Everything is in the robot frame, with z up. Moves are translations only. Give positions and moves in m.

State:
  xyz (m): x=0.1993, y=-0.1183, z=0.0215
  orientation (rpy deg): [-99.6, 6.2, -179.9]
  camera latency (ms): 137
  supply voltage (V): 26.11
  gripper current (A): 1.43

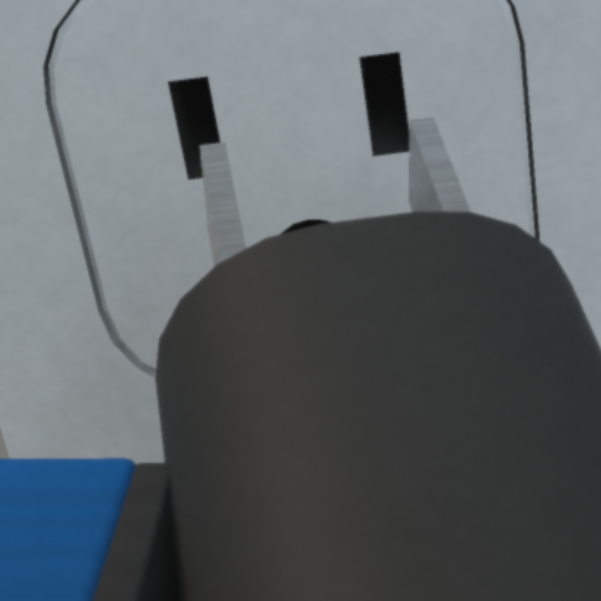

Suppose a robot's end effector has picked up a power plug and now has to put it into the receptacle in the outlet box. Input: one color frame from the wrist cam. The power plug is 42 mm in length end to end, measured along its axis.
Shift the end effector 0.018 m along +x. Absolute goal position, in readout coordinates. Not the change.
x=0.2173, y=-0.1183, z=0.0215
